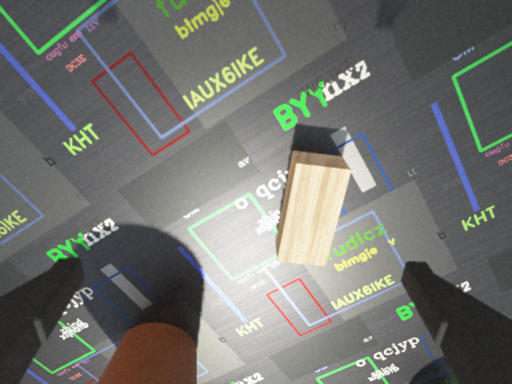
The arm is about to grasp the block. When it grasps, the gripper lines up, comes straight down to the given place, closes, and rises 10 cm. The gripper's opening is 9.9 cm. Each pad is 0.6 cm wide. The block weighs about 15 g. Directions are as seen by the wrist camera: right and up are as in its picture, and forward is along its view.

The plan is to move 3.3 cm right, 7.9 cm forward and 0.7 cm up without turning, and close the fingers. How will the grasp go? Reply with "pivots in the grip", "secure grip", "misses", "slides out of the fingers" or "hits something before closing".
secure grip
